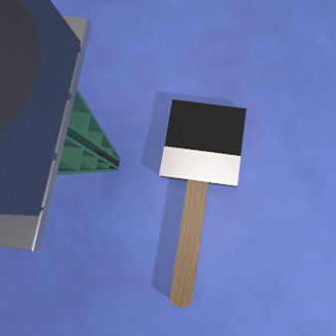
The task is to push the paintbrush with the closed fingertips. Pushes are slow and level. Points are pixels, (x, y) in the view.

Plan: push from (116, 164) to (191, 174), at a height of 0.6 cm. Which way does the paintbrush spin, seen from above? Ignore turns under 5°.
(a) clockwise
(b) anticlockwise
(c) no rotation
c
